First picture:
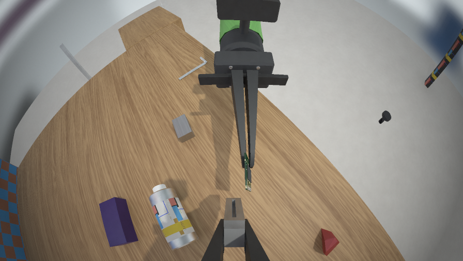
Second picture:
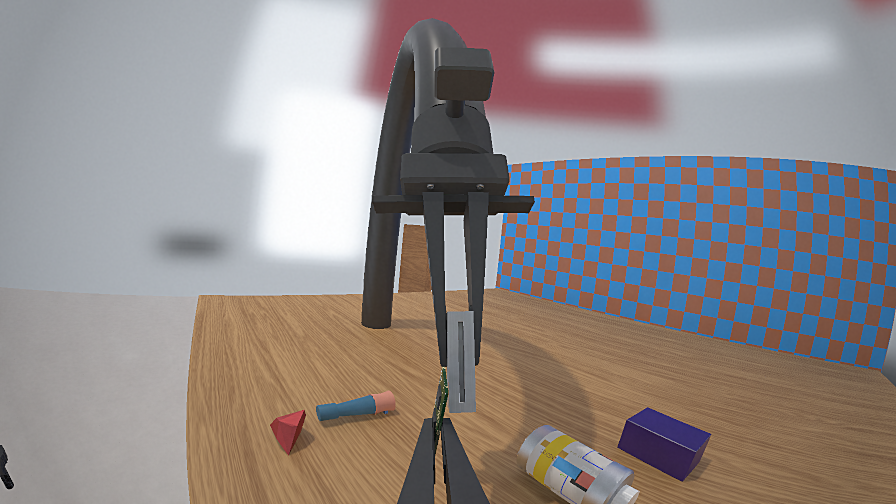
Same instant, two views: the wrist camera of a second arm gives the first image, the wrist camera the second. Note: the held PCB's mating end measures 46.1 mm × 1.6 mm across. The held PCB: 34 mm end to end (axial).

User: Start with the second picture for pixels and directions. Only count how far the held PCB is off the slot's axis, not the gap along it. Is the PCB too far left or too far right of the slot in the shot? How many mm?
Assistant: Left, 14.7 mm
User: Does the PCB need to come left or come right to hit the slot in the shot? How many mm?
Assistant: Right, 14.7 mm
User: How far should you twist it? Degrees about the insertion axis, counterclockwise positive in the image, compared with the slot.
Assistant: +11
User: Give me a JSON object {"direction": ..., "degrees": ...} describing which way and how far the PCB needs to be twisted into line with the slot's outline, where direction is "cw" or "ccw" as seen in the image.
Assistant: {"direction": "ccw", "degrees": 11}
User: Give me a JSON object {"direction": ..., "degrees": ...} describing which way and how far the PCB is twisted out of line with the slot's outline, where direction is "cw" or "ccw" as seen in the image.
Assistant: {"direction": "cw", "degrees": 11}
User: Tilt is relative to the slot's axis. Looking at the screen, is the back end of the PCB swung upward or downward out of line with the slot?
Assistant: downward
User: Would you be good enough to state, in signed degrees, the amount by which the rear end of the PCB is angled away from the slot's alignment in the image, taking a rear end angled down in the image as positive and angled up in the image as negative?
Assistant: +17°
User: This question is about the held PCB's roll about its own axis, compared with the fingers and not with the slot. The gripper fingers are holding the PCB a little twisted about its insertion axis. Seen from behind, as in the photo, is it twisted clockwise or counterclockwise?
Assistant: Clockwise
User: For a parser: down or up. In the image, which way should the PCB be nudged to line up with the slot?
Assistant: up
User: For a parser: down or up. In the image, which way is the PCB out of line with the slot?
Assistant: down
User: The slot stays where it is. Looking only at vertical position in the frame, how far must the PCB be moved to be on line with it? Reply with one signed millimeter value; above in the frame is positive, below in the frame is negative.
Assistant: +23.2 mm
